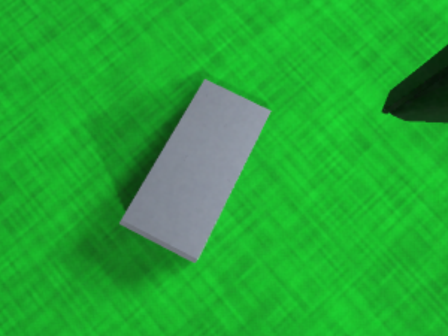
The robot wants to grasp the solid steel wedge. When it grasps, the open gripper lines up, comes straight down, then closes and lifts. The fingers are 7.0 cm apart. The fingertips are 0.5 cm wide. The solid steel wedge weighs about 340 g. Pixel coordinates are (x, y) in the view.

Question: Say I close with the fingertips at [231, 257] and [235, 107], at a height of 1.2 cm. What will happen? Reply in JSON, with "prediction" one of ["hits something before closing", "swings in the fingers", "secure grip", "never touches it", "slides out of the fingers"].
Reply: {"prediction": "slides out of the fingers"}
